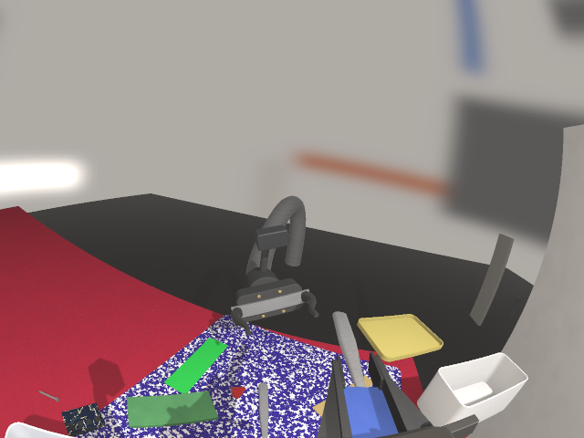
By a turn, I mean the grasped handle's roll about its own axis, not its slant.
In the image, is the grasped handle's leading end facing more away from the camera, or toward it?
Away
